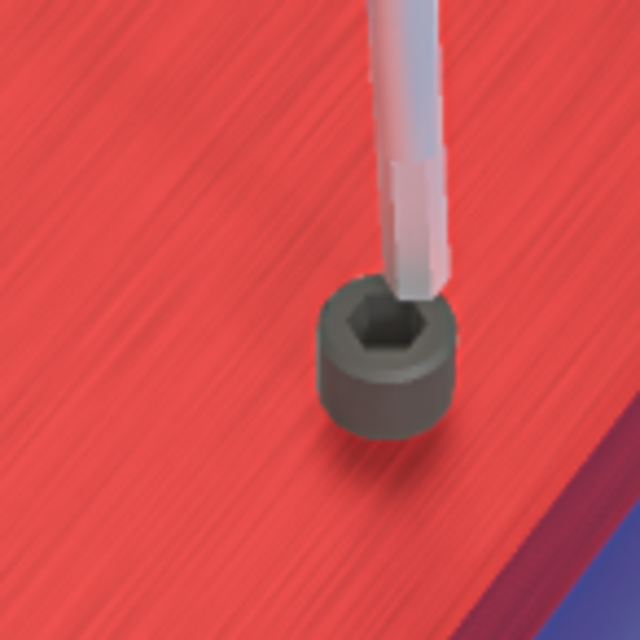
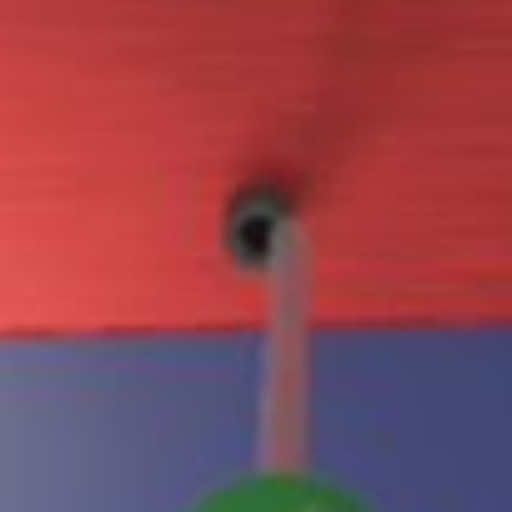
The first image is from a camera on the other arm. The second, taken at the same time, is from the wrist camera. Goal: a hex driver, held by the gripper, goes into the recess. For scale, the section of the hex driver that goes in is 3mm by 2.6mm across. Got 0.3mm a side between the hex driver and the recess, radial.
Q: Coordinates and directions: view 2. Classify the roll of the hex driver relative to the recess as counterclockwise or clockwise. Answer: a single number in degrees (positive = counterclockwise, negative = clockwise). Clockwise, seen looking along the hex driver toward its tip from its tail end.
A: 0
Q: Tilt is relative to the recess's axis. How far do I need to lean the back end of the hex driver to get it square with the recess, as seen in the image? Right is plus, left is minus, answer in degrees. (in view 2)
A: 2°
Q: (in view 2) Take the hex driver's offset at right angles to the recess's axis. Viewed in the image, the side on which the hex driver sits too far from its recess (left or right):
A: Right
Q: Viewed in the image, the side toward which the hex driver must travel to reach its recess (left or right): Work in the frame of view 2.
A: Left
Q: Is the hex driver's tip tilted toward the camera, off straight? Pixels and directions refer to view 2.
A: No.
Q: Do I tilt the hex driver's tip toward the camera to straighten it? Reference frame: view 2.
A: Yes.
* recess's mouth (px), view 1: (387, 322)
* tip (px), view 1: (416, 279)
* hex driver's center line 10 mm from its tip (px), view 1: (409, 137)
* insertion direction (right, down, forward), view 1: [-0.01, 0.48, 0.88]
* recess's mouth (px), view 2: (257, 235)
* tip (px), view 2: (288, 234)
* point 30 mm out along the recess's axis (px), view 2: (265, 348)
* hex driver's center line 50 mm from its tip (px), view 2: (283, 415)
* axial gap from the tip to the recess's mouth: 0.0002 m
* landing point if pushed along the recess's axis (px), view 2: (288, 233)
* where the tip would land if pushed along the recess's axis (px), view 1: (416, 283)
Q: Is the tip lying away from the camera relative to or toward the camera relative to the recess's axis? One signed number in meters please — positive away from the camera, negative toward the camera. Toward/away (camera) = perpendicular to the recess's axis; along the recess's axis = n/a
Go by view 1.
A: 0.0023
